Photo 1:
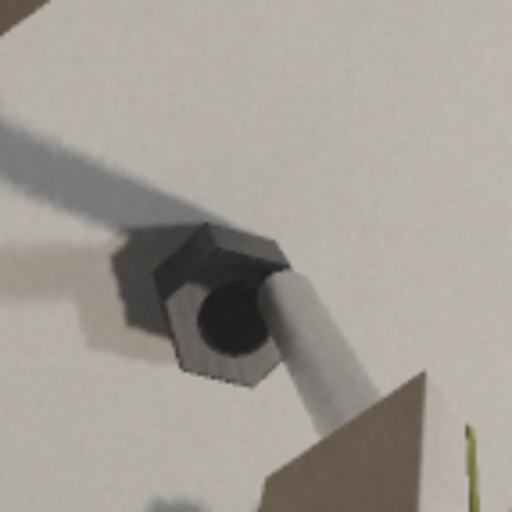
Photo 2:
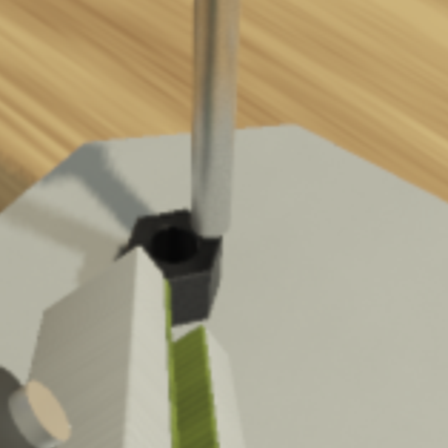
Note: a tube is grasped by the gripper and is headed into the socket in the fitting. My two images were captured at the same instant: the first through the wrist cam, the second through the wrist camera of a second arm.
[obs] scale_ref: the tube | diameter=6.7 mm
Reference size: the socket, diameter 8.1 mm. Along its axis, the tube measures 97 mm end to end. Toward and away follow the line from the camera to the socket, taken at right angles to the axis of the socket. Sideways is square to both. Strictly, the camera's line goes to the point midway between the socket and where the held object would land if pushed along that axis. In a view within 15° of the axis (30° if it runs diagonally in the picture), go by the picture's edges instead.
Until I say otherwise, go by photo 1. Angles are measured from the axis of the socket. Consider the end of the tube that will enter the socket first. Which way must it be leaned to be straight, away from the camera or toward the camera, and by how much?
Toward the camera, 3°

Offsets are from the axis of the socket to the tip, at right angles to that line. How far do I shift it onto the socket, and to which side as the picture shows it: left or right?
6.1 mm to the left

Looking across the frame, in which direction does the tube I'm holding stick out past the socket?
To the right.

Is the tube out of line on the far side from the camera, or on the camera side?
On the camera side, 0.7 mm.

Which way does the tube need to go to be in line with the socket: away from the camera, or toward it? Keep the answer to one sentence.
It needs to go away from the camera.
